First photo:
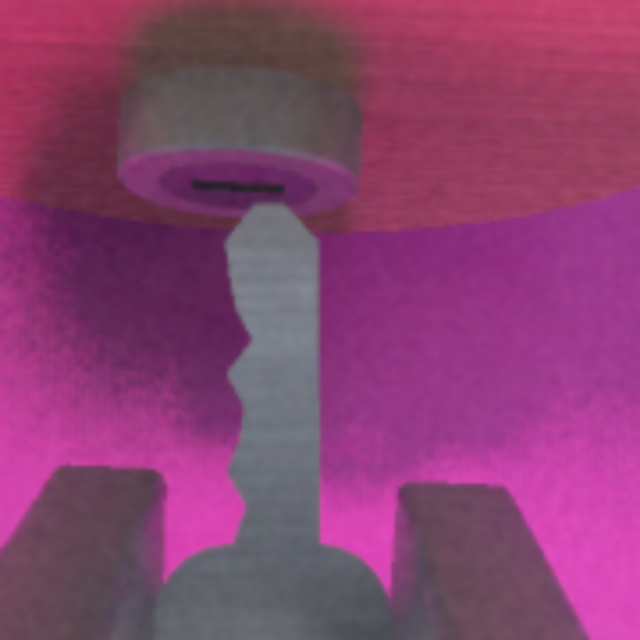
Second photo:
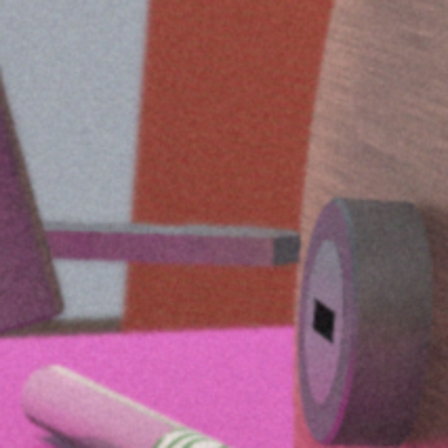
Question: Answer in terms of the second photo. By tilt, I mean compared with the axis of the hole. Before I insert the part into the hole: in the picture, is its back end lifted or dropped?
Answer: Dropped
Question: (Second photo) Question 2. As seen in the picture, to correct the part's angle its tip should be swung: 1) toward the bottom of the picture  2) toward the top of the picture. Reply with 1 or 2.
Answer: 1
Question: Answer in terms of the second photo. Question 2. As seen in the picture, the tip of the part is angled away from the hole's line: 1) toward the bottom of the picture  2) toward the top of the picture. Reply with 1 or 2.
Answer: 2
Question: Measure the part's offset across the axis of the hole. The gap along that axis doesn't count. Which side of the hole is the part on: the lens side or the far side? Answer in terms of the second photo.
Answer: the lens side
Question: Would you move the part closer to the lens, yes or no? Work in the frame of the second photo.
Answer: No
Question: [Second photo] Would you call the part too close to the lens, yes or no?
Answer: Yes
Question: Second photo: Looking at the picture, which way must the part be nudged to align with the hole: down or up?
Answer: Down
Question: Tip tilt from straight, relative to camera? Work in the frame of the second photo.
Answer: 3° away from the camera.
